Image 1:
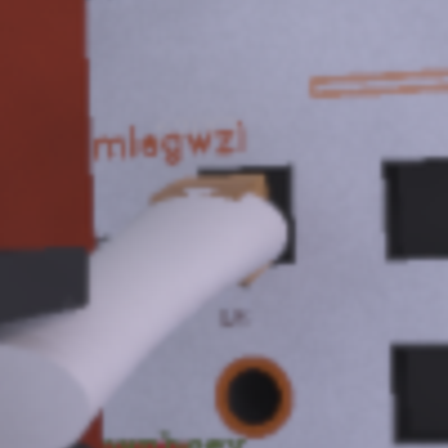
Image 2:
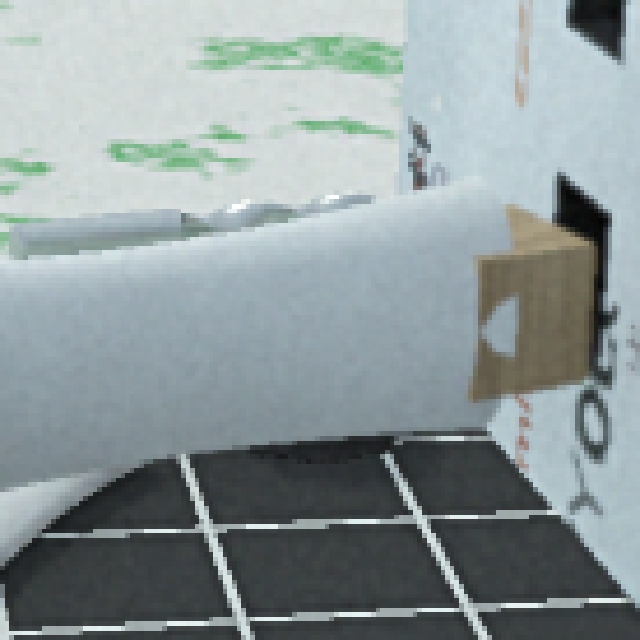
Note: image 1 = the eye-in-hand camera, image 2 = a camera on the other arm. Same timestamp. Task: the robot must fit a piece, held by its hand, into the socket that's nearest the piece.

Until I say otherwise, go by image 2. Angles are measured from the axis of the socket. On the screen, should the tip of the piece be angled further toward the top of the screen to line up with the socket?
No

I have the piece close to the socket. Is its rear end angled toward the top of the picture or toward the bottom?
Bottom

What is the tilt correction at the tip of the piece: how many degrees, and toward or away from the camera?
13° toward the camera

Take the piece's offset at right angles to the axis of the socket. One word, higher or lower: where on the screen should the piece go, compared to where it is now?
higher

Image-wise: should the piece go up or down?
Up
